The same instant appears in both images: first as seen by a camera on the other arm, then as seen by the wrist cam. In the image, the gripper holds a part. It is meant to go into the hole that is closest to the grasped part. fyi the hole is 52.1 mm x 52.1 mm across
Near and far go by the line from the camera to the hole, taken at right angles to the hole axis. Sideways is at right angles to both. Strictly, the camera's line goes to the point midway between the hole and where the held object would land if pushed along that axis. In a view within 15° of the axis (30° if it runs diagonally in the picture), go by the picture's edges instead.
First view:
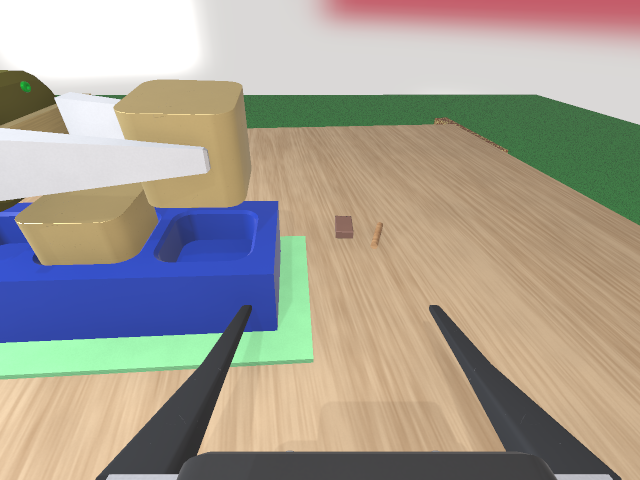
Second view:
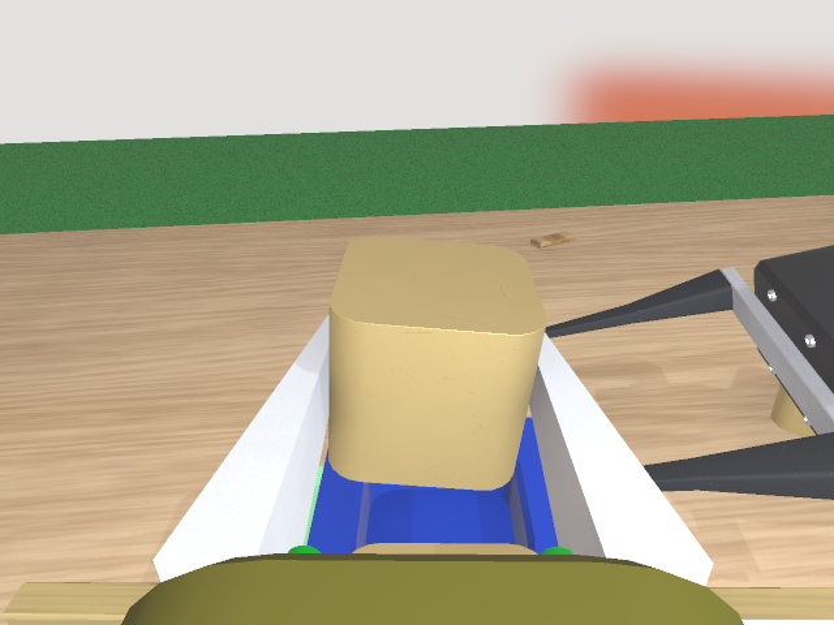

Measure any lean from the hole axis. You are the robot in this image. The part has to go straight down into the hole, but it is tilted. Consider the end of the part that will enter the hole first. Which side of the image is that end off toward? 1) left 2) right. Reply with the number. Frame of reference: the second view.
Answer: 1

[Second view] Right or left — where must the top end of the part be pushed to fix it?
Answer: It must be pushed to the left.

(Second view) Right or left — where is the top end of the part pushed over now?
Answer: It is pushed over to the right.

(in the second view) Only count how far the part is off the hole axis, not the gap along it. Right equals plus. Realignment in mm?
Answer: 5.8 mm
